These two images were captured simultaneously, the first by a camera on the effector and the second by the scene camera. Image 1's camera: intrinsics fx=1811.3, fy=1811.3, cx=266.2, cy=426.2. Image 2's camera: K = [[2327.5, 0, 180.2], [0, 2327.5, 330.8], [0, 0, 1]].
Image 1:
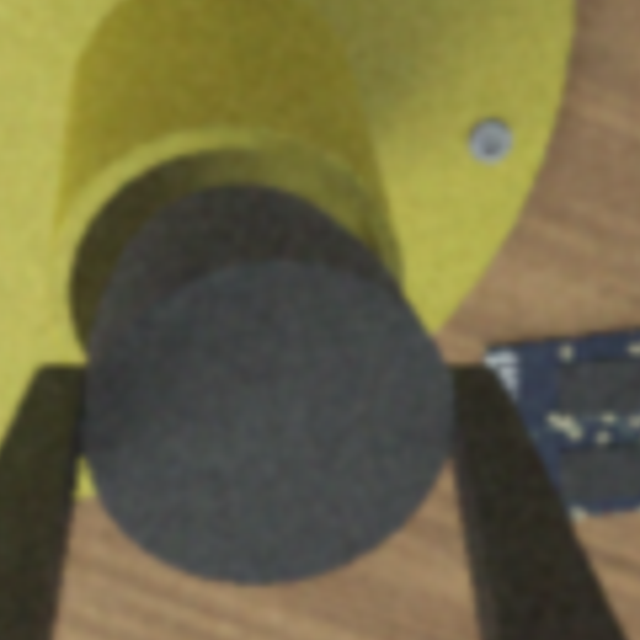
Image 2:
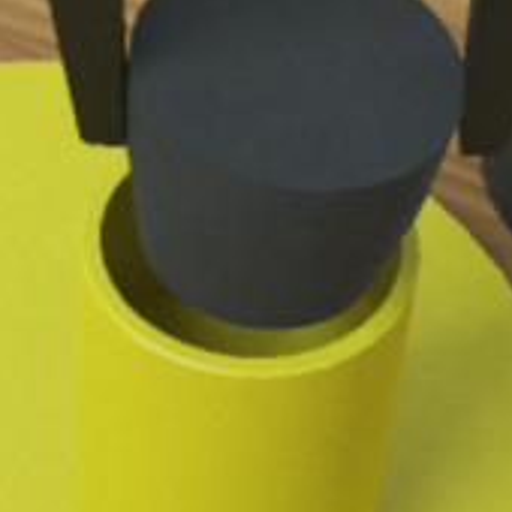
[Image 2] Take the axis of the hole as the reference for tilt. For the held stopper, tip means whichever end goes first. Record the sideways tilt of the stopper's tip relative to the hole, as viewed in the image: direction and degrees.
Left, 4°

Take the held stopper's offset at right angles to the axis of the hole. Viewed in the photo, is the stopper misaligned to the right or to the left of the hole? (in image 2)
Right
